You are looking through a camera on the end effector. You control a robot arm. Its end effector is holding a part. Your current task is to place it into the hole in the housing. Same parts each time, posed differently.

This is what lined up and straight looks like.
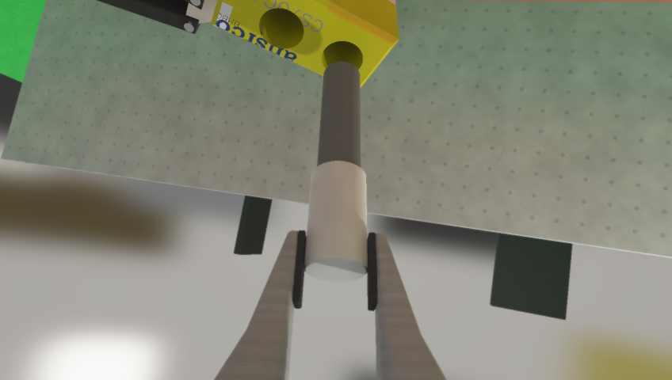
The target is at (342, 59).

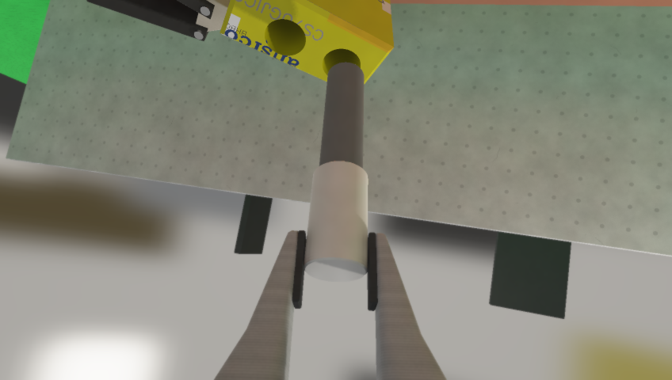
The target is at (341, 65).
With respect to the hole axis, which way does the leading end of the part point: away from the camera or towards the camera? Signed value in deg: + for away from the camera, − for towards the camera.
0
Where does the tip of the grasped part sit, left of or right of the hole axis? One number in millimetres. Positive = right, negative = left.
2
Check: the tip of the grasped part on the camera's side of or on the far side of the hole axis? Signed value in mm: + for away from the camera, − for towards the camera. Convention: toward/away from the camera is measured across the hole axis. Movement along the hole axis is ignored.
-10
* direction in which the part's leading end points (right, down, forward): [0.05, -0.84, 0.54]

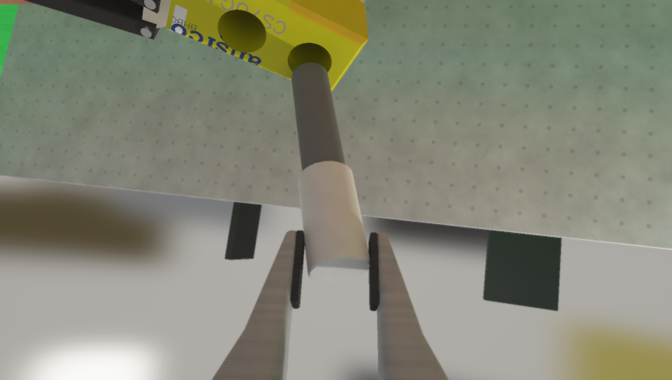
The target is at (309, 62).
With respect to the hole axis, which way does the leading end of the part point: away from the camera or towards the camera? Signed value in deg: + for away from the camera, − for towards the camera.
1
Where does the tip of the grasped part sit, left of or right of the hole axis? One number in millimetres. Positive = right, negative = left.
0
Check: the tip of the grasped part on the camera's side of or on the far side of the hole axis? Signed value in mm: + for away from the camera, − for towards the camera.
5
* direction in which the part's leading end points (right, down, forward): [-0.15, -0.84, 0.53]

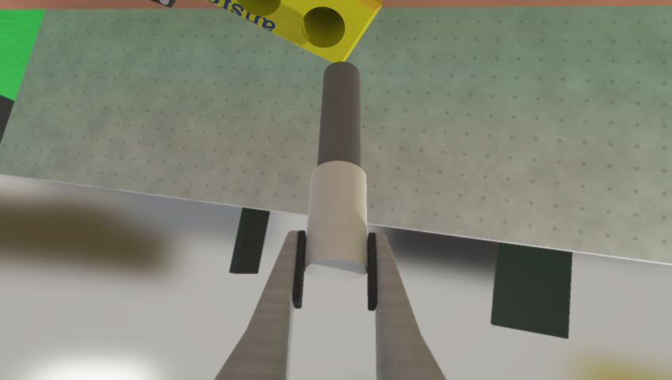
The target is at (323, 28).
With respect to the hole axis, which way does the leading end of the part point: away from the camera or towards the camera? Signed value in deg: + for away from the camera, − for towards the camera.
-3
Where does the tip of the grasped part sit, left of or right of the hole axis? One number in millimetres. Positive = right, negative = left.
9
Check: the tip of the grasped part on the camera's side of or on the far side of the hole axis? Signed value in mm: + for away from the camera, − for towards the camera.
13
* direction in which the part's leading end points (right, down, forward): [0.03, -0.84, 0.53]

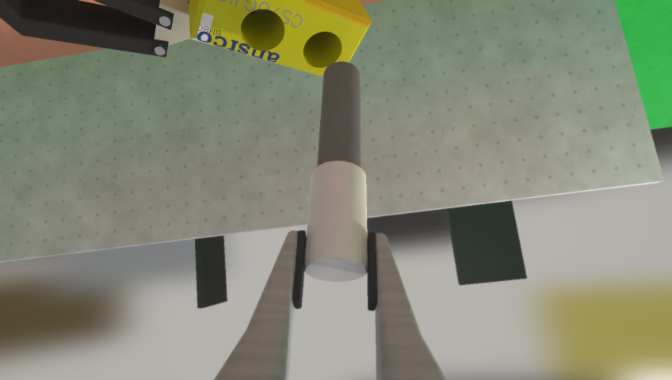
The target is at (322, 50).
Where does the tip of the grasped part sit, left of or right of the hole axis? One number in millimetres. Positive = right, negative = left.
3
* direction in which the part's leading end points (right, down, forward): [0.03, -0.84, 0.53]

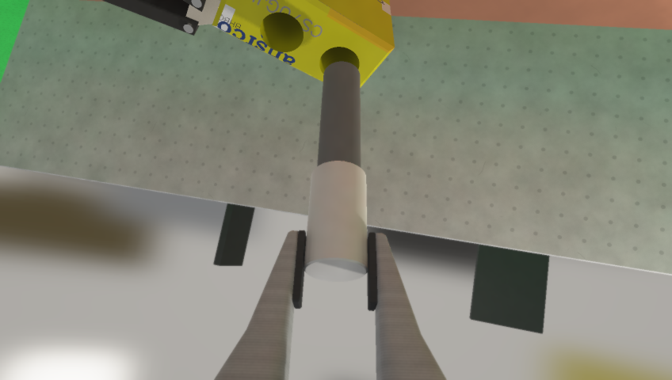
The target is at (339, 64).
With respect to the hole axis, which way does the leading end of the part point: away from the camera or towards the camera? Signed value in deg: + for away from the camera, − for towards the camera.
-2
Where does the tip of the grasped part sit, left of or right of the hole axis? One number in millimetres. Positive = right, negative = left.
1
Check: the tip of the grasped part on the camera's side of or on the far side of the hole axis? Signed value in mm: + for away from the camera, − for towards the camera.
-4
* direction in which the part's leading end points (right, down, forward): [0.03, -0.84, 0.53]

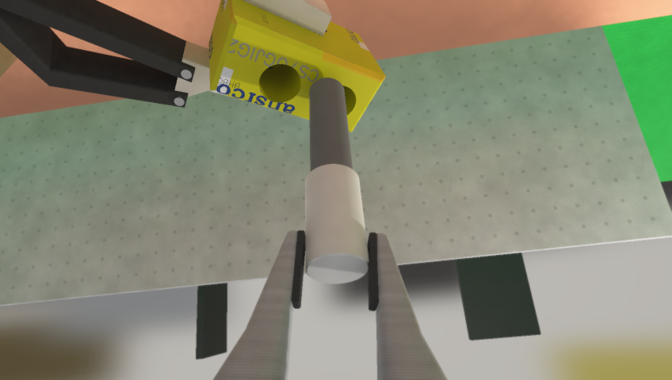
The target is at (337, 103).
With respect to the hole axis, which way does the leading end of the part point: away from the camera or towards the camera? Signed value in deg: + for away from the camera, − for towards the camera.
-1
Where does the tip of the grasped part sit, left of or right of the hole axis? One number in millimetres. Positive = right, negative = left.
-3
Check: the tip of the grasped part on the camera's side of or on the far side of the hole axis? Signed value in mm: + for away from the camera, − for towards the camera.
-10
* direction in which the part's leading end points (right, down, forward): [-0.06, -0.78, 0.62]

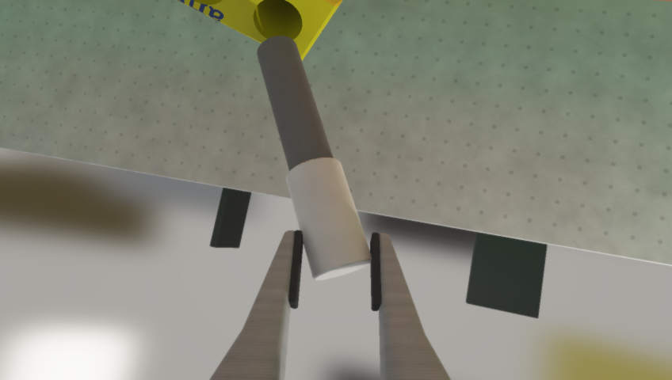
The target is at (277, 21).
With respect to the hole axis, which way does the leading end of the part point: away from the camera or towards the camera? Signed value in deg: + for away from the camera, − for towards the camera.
-6
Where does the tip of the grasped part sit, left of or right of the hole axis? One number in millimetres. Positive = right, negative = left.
2
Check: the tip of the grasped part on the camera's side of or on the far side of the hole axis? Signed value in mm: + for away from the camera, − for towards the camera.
7
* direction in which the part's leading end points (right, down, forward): [-0.29, -0.90, 0.32]
